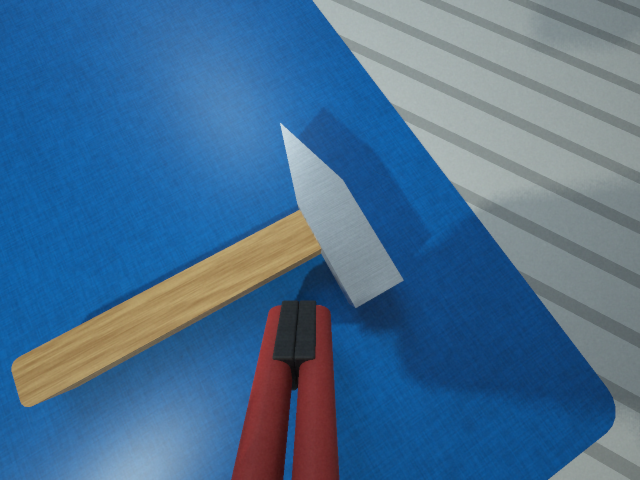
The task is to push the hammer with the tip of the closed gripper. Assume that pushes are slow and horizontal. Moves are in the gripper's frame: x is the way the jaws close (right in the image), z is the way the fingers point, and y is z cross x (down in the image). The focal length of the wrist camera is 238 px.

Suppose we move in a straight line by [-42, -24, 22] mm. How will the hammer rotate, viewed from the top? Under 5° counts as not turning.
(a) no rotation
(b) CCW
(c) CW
c

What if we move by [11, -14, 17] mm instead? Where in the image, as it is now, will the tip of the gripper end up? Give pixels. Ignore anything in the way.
[322, 272]

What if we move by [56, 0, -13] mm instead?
[424, 339]
